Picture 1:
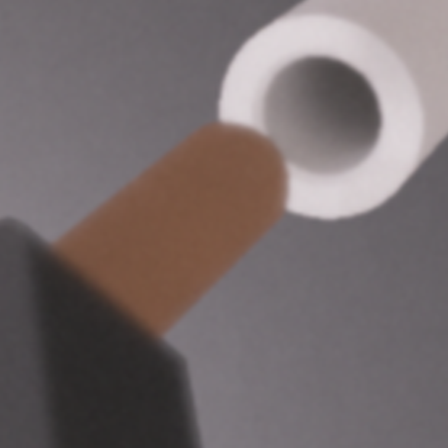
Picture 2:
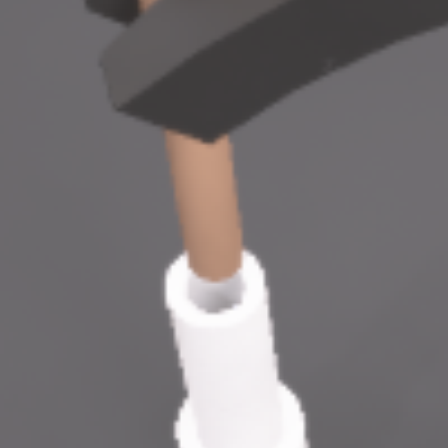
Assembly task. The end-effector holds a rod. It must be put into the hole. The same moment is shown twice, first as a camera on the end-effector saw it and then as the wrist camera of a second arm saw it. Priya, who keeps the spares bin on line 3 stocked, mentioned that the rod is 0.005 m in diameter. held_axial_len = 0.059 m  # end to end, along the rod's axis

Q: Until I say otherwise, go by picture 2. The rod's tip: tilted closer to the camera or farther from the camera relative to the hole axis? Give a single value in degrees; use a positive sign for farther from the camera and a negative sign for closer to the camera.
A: 1

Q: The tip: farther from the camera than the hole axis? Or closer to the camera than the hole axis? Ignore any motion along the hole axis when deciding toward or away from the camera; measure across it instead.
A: closer

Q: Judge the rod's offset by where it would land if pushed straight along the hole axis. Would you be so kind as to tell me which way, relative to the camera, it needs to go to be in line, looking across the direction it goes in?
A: Away from the camera

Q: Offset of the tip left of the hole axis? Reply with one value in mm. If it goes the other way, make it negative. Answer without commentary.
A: -0.5

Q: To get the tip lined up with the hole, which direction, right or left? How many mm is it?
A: left, 0.5 mm

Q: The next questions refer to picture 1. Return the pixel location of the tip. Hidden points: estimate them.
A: [231, 180]

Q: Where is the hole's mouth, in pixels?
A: [319, 117]

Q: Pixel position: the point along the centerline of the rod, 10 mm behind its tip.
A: [151, 251]

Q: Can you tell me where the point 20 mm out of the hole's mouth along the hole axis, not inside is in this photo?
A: [175, 244]

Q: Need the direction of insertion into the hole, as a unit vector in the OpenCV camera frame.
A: [0.39, -0.15, 0.91]

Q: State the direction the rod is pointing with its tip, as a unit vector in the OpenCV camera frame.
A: [0.39, -0.17, 0.90]

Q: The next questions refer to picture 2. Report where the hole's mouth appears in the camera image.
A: [215, 285]

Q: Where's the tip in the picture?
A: [215, 257]

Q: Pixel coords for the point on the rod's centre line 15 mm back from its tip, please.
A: [200, 157]

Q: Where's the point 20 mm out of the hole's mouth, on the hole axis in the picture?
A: [191, 156]

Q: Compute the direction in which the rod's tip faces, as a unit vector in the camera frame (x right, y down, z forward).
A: [-0.03, 0.40, 0.91]

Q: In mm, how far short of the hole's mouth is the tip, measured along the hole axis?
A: 7.6 mm

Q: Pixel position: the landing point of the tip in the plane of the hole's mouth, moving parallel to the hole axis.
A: [223, 302]

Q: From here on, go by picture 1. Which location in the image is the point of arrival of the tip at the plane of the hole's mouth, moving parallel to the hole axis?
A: [282, 136]
